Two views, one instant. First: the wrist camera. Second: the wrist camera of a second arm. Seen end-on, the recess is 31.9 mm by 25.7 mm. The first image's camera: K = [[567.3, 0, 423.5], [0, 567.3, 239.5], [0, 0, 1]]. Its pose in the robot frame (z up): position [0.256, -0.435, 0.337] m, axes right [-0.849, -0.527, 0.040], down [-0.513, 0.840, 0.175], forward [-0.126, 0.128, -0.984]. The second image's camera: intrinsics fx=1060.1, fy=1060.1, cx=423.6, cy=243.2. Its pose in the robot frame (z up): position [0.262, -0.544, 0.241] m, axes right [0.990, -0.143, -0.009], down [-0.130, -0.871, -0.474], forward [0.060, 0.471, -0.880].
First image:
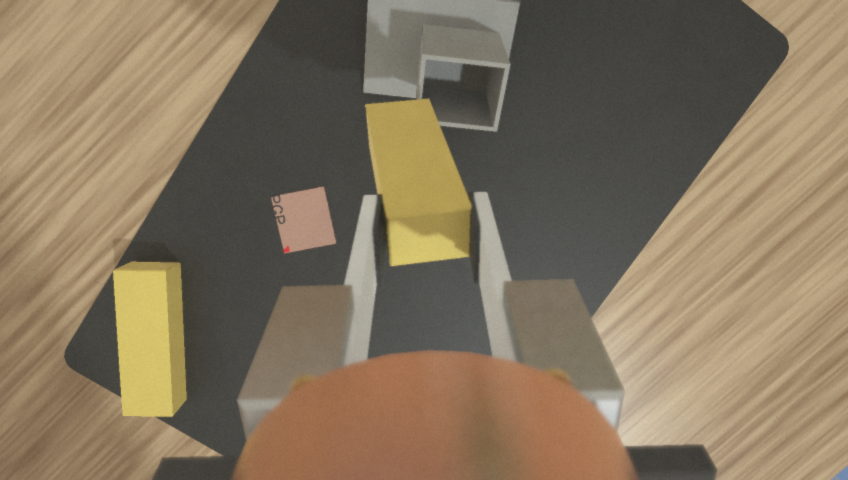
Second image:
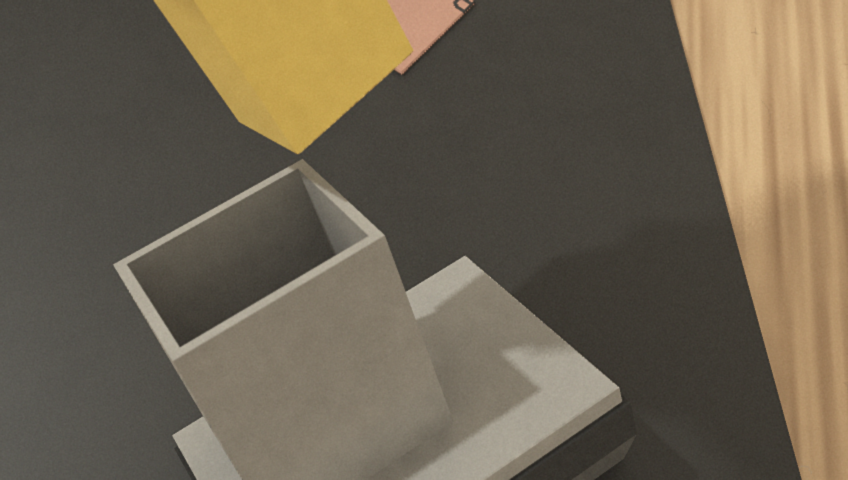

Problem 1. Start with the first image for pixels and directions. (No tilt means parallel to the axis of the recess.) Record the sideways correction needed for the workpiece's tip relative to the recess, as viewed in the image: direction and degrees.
Right, 9.6°

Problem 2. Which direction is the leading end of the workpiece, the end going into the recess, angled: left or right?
left

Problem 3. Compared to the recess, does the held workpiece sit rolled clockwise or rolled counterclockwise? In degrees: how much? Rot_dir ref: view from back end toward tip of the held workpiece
counterclockwise, 7.7°

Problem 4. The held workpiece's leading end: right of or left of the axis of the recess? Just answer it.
left

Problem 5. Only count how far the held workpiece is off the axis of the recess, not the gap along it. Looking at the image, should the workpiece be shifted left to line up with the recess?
No

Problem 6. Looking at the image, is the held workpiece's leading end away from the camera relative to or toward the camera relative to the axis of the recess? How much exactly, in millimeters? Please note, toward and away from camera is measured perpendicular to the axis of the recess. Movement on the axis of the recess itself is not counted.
away, 7 mm

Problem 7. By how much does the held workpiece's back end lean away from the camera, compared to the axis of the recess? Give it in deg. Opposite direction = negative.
2.5

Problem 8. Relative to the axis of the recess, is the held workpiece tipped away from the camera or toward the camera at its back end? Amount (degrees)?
away, 2.5°
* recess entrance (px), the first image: (460, 94)
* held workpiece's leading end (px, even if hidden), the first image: (398, 122)
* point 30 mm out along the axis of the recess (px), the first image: (464, 125)
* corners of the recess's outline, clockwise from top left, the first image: (426, 59), (505, 68), (493, 127), (419, 119)
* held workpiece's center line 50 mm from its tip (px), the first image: (417, 190)
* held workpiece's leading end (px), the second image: (326, 89)
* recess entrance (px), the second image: (243, 250)
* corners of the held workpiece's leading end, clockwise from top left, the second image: (245, 123), (349, 32), (410, 54), (300, 153)
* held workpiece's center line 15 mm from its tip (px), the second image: (280, 15)
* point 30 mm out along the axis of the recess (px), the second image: (165, 88)
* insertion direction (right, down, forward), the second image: [0.25, 0.74, 0.62]
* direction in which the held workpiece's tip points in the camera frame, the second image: [0.40, 0.66, 0.64]
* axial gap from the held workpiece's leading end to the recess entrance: 12 mm
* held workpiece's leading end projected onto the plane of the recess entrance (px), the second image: (349, 150)
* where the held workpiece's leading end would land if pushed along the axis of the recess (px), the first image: (399, 110)
